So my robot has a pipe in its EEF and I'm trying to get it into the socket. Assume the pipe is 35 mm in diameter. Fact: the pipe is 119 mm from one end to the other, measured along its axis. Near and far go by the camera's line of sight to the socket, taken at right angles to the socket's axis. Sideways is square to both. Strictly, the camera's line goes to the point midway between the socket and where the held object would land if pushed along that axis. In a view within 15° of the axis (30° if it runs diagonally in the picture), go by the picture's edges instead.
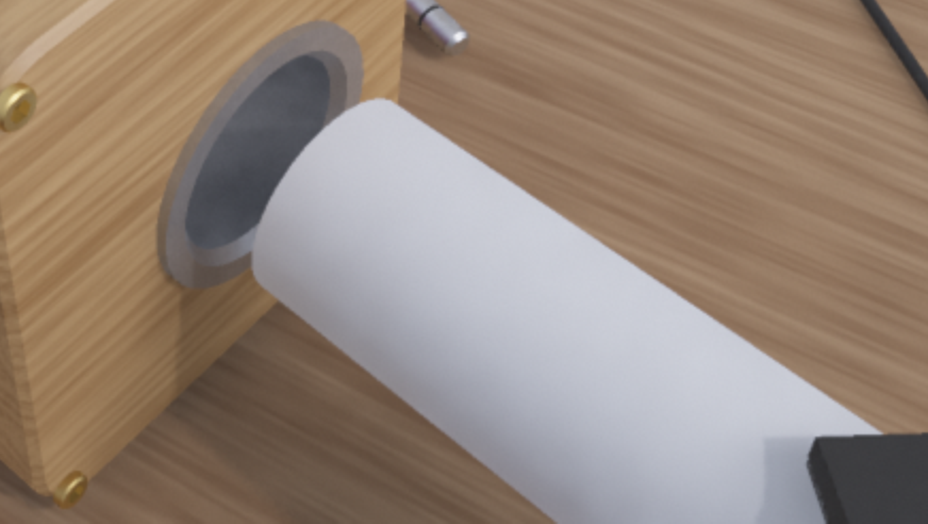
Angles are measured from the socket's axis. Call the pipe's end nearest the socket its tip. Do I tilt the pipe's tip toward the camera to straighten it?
Yes.
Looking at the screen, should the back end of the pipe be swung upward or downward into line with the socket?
upward
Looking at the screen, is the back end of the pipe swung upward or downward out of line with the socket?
downward
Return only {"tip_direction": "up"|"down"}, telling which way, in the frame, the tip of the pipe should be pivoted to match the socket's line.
{"tip_direction": "down"}
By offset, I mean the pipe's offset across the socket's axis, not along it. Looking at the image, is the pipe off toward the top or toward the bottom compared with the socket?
It's off toward the top of the image.
